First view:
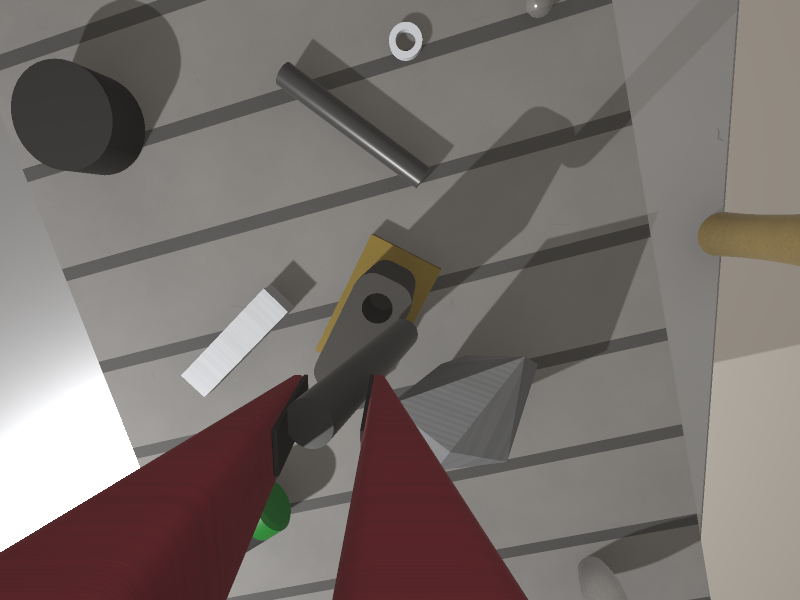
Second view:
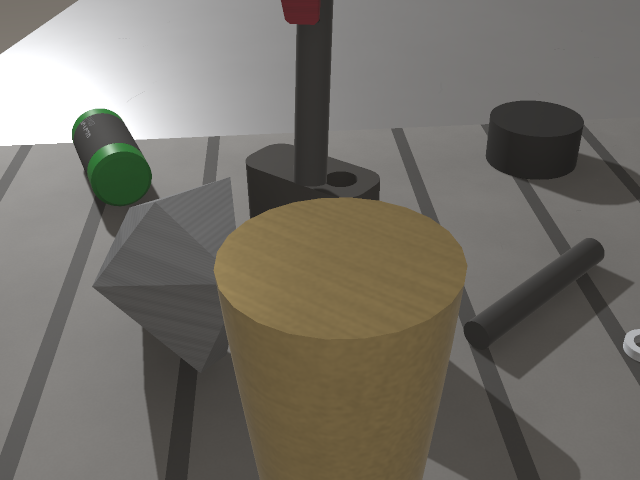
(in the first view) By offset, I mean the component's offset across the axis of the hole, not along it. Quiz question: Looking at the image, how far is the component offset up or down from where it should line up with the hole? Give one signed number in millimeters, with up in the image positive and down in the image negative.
-9.2 mm
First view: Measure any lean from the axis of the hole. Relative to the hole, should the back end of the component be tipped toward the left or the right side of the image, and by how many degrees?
Toward the right side, 11 degrees
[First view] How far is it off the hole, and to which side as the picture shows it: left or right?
10.6 mm to the right
